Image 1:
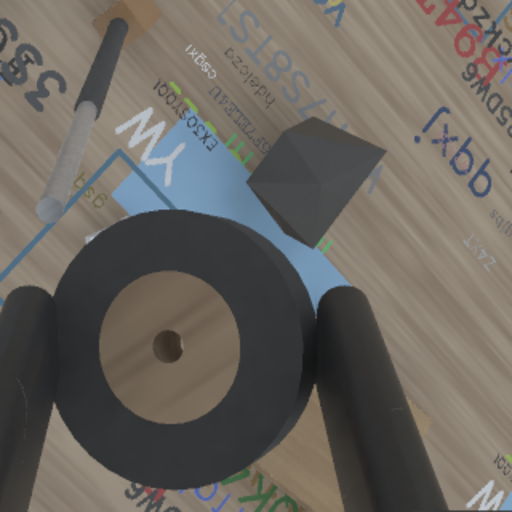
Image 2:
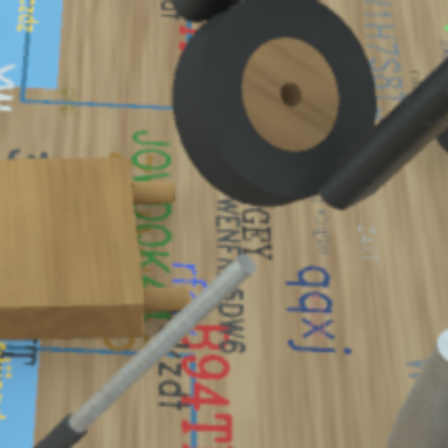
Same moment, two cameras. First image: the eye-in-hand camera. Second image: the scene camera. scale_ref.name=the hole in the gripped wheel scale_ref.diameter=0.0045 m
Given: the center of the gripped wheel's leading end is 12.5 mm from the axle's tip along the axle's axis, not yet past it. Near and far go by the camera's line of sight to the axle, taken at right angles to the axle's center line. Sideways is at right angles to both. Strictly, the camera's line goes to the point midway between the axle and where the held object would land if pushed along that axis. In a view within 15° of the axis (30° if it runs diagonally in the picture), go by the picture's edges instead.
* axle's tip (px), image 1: (49, 210)
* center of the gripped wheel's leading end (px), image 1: (194, 341)
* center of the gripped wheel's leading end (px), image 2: (258, 108)
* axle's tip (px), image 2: (246, 263)
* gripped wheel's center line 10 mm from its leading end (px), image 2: (286, 96)
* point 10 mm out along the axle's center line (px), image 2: (279, 232)
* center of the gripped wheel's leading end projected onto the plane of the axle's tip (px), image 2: (219, 148)
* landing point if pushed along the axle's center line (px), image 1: (194, 304)

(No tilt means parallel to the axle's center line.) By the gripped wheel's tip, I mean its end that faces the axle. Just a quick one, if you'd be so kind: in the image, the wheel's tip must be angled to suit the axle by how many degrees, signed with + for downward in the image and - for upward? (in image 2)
+14°

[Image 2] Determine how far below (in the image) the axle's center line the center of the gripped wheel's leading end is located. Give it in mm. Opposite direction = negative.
-19.0

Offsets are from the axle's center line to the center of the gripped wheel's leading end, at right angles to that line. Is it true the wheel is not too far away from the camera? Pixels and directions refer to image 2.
No

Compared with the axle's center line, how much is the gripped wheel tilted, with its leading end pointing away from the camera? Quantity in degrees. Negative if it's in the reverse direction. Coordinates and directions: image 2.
27

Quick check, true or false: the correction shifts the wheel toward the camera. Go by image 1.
True

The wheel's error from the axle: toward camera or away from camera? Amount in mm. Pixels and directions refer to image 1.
Away from camera, 12.2 mm.
